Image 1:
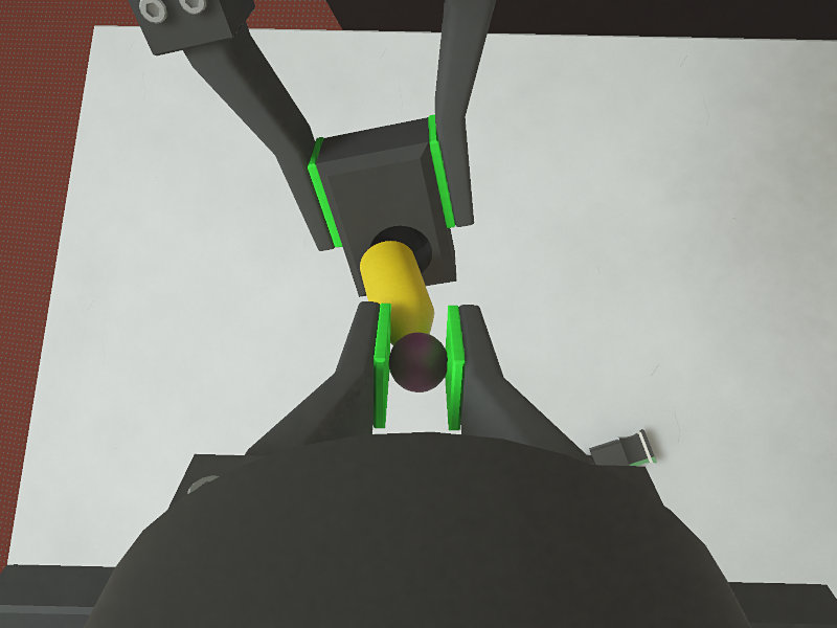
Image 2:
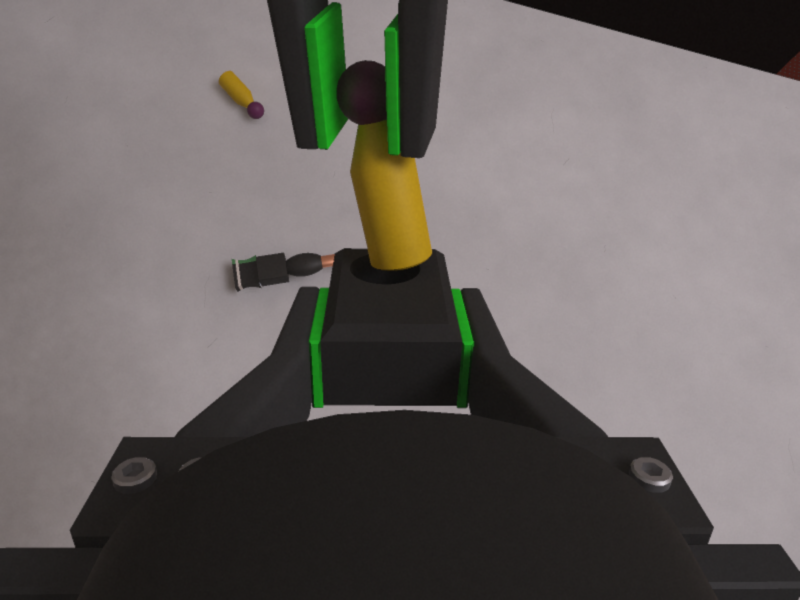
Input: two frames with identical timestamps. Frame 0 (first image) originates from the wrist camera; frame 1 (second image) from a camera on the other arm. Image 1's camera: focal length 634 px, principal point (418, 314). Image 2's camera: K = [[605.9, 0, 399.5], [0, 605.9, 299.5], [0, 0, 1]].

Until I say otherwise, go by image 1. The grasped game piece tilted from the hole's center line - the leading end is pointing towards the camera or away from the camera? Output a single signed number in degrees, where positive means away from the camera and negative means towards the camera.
-2

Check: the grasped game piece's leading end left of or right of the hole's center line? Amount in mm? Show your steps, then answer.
Leading end at (387, 263), hole at (400, 253)
Gap along the axis ≈ 1.6 mm
Pushed straight in, it lands at (387, 259)
Its miss has a component of 12.8 px left
Scale that way ≈ 4.02 px/mm
Offset = 12.8 / 4.02 = 3.2 mm
So: left, 3.2 mm

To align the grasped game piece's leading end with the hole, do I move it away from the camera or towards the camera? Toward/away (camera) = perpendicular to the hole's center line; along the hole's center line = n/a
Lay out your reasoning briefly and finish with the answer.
Image 1: leading end at (387, 263), hole at (400, 253)
Image 2: leading end at (401, 259), hole at (385, 267)
Let g be the gap along the axis, d the offset away from image 1's camera, and s the offset to the right in image 1
s ≈ -3.2 mm
In image 1 it looks 2.7 mm out along the axis: 0.53 g + 0.84 d + 0.02 s = 2.7
In image 2 it looks 2.0 mm out along the axis: 0.9 g + 0.43 d + 0.12 s = 2.0
Solving: g = 1.5 mm, d = 2.3 mm
So: towards

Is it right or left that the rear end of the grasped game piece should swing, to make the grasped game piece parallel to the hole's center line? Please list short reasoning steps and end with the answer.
Leading end at (387, 263)
30 mm back along its center line: (412, 344)
If it were straight, that would be at (380, 341)
The difference has a component of 32.6 px right
At about 4.72 px/mm, that's 32.6 / 4.72 = 6.9 mm
Its rear end leans asin(6.9 / 30) = 13° that way, so its leading end points left
So: left
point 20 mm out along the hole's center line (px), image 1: (398, 301)
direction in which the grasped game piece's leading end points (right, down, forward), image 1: [-0.22, -0.63, 0.74]
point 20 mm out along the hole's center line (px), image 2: (386, 180)
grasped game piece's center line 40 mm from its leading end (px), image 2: (362, 70)
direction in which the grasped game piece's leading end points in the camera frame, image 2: [0.19, 0.90, 0.40]
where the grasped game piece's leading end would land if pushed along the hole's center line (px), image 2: (401, 265)

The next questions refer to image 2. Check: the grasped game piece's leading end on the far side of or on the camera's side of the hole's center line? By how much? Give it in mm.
far side, 1.3 mm

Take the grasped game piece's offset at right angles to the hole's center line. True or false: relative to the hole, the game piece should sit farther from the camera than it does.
False
